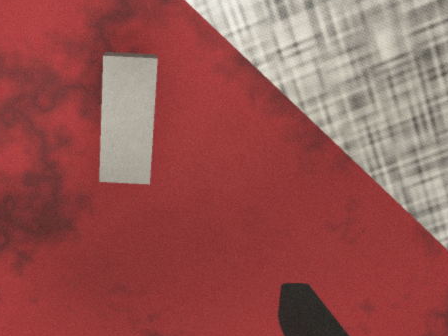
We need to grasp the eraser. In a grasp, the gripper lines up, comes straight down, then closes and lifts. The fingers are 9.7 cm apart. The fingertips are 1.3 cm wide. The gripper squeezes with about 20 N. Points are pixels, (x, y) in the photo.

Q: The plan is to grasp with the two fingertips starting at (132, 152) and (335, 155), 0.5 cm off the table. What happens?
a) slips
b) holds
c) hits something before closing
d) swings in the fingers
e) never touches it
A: c
